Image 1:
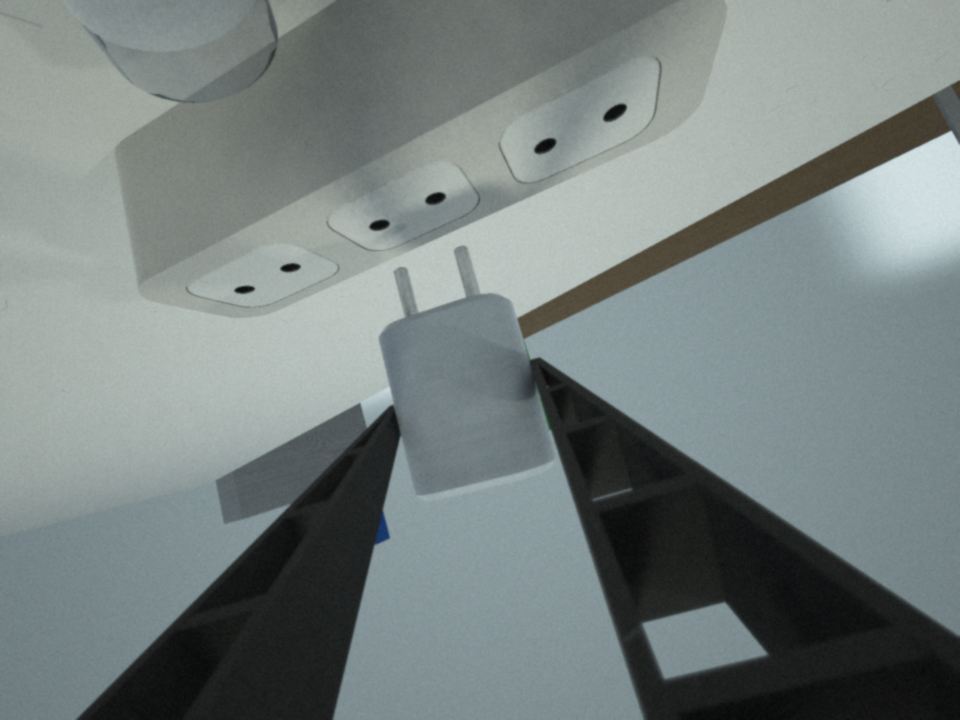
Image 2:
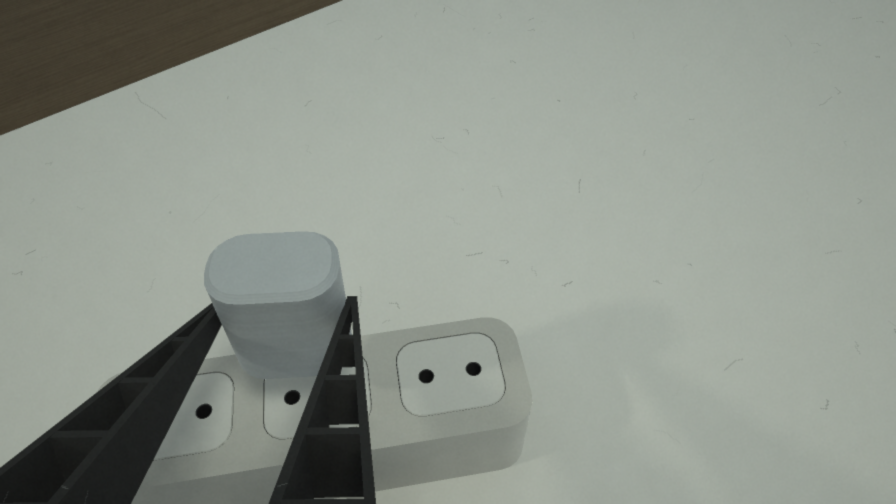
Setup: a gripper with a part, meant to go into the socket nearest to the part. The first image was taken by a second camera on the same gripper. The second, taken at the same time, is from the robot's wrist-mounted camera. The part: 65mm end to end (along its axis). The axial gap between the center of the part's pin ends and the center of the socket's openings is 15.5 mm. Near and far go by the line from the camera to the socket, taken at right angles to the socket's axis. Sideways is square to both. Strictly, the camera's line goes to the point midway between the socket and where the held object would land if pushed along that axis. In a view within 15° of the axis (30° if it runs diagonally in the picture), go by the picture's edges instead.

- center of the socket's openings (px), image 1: (407, 212)
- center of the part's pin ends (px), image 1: (429, 258)
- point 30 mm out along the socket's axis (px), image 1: (435, 306)
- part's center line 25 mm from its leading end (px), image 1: (451, 340)
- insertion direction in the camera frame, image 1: [-0.29, -0.94, 0.17]
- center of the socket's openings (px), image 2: (316, 393)
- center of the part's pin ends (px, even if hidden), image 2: (303, 371)
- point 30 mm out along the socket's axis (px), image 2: (302, 355)
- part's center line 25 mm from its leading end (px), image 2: (293, 335)
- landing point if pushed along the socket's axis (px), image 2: (311, 390)
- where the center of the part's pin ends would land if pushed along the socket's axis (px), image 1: (415, 211)
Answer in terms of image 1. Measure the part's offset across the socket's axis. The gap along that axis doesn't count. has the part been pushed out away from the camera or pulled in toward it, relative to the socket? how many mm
pushed out away from the camera, 1.1 mm
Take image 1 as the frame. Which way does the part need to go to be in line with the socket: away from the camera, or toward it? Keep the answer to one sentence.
It needs to go toward the camera.
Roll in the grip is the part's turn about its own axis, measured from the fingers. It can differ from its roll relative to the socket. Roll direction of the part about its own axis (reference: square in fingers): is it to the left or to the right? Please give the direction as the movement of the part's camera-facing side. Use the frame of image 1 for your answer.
left
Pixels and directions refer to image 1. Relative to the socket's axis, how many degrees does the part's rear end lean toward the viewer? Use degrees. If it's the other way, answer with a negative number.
-1
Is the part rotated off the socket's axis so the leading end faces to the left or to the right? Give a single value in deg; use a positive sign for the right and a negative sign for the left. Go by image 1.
2
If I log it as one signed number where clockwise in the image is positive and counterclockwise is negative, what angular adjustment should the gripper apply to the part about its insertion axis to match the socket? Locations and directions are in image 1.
-5°
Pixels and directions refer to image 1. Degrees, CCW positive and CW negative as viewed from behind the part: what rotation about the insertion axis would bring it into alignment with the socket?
5°
